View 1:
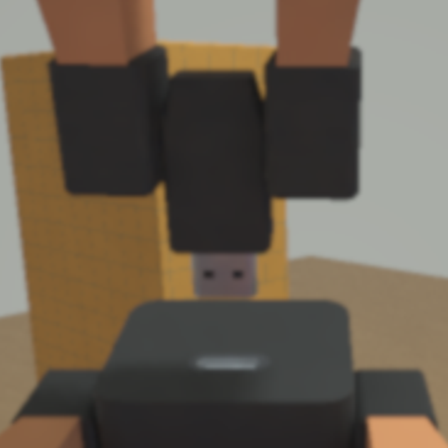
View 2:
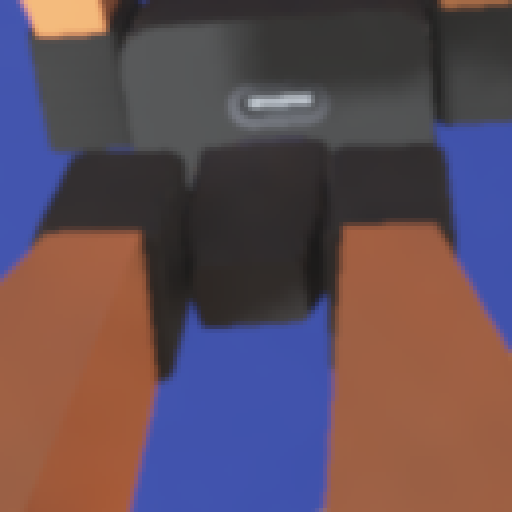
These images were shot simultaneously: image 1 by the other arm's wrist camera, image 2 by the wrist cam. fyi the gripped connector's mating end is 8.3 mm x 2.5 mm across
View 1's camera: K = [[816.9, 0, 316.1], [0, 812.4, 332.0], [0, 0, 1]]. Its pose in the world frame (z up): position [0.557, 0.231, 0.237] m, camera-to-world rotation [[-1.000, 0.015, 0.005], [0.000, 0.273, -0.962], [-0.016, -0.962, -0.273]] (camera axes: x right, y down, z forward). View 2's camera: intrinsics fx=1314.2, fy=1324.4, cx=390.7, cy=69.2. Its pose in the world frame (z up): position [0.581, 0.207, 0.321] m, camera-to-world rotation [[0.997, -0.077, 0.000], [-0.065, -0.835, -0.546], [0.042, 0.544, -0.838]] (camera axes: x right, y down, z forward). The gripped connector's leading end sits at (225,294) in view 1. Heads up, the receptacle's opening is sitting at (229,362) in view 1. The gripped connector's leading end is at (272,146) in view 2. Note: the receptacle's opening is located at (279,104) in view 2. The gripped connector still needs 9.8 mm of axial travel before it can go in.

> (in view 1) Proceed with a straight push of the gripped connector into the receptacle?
Yes. It's lined up and straight, so guide it straight in.

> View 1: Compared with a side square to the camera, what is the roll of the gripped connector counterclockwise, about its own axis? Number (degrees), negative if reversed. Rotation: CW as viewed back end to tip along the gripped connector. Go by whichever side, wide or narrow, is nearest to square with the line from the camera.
-7
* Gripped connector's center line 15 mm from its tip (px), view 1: (219,181)
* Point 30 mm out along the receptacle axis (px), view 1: (217,138)
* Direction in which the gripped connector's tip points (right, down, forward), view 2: [-0.02, -0.39, 0.92]
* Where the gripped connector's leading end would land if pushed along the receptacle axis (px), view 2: (279,106)
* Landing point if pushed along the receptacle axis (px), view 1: (229,362)
